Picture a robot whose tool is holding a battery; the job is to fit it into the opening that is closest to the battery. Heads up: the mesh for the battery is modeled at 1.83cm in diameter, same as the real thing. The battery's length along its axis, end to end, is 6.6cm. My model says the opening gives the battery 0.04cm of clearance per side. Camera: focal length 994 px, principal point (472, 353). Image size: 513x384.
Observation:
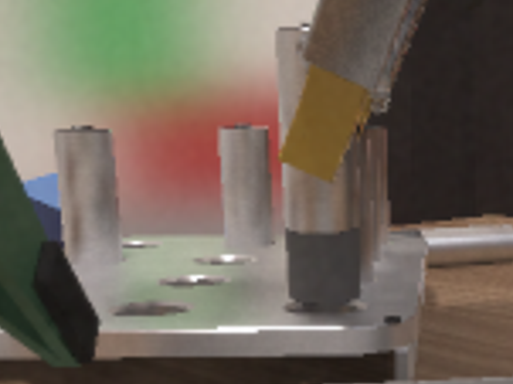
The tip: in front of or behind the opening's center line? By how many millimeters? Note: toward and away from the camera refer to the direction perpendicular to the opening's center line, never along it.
Can't tell exactly from this view: probably between 11 mm in front and 9 mm behind. I'd look again from closer, or from another side.

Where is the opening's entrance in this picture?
(325, 306)

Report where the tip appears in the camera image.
(325, 295)

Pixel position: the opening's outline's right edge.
(363, 305)

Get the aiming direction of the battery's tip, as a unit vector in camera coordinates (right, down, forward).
[-0.01, 0.95, 0.32]

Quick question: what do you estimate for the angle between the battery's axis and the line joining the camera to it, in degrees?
75 degrees

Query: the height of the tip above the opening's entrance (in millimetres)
3 mm

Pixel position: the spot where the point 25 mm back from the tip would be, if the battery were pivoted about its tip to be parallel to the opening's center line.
(321, 196)

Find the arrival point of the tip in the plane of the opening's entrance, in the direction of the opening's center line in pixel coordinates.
(325, 306)
